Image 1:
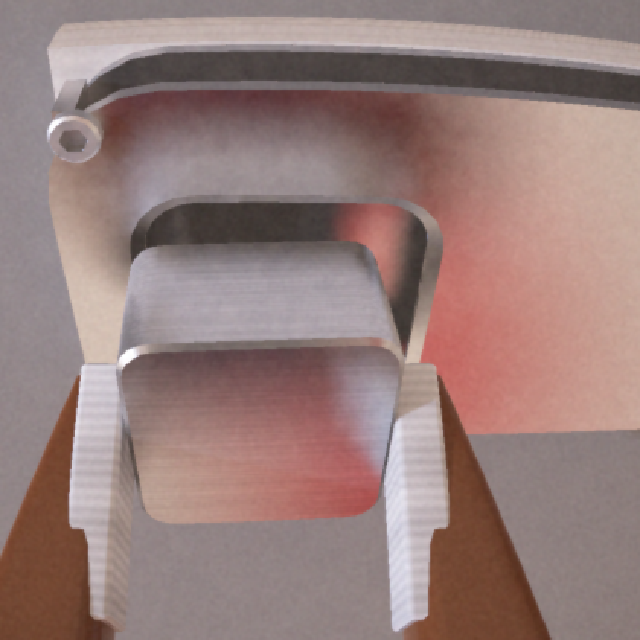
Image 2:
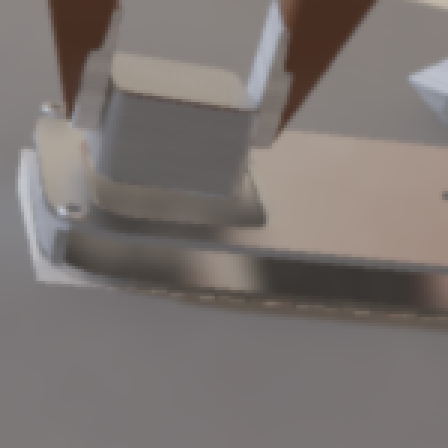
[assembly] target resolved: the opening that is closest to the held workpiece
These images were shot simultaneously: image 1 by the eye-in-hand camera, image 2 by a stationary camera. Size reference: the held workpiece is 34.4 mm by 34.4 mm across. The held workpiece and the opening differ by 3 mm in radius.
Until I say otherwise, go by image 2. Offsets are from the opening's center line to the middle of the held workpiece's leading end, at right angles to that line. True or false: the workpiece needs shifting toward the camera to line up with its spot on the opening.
False
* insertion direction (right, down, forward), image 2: [-0.15, 0.91, 0.39]
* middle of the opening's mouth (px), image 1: (285, 315)

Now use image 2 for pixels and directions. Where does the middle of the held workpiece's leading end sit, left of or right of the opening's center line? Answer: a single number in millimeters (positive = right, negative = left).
-4

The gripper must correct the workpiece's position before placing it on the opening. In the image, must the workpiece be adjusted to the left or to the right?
To the right
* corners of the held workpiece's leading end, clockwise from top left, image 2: (84, 133), (214, 153), (240, 200), (99, 179)
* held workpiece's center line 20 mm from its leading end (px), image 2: (177, 85)

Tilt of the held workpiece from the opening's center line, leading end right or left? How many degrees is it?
left, 1 degree

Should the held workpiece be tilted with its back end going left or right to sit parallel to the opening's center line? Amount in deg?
left, 1 degree
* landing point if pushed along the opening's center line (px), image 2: (157, 179)
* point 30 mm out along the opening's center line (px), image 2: (198, 63)
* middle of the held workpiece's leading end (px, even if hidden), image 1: (254, 336)
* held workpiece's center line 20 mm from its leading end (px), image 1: (260, 436)
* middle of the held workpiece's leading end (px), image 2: (159, 165)
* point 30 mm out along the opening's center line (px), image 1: (291, 482)
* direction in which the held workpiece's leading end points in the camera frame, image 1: [-0.05, -0.66, 0.75]

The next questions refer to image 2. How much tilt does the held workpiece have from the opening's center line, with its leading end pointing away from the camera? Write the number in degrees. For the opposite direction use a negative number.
-6

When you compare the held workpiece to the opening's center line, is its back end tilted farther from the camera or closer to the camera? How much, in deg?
farther, 6 degrees
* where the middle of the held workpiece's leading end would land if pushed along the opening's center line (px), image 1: (254, 319)
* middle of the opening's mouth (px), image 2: (176, 180)
